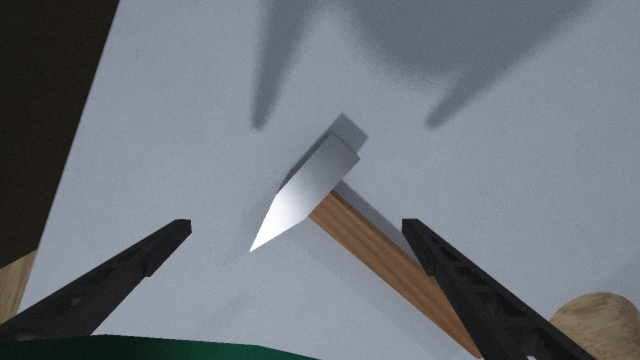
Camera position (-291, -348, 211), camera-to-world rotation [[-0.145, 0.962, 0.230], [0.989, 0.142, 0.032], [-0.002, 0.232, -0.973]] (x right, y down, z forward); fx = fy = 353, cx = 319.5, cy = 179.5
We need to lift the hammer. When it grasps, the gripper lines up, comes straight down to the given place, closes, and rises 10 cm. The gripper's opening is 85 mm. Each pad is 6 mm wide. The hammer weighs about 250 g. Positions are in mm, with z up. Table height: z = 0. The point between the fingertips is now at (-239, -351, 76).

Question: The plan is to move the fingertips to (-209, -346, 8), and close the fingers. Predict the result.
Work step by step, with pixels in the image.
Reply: Open fingertips: (235, 232) and (374, 232)
Their height above the table: 8 mm
Way in: a finger hits the hammer at (377, 241).
Answer: A finger hits the hammer on the way in.
